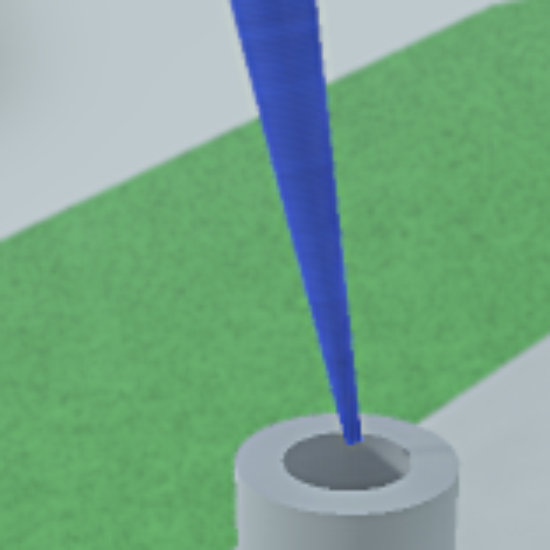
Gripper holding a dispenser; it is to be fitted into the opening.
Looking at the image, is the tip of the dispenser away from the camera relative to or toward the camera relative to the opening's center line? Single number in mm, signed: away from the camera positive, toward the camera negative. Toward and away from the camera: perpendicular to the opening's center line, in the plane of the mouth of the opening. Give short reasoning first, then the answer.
Tip at (353, 441), opening at (347, 460)
Gap along the axis ≈ 1.1 mm
Pushed straight in, it lands at (353, 452)
Its miss has a component of 7.8 px away from the camera
Scale that way ≈ 5.1 px/mm
Offset = 7.8 / 5.1 = 1.5 mm
Answer: 1.5
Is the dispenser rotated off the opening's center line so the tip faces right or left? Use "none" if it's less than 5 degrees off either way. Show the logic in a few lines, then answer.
Tip at (353, 441)
30 mm back along its center line: (288, 83)
If it were straight, that would be at (358, 86)
The difference has a component of 70.6 px left
At about 12.92 px/mm, that's 70.6 / 12.92 = 5.5 mm
Its tail end leans asin(5.5 / 30) = 11° that way, so its tip points right
Answer: right
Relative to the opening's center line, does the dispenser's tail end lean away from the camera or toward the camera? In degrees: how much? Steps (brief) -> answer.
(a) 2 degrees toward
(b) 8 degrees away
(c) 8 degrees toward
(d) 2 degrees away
If it were straight, the dispenser would be seen about 64° from end-on
It's seen about 72° from end-on
Its tail end leans 72 - 64 = 8° away from the camera, so its tip points toward the camera
Answer: b
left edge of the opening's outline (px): (282, 459)
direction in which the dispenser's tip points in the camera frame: [0.15, 0.89, 0.43]
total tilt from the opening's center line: 13 degrees
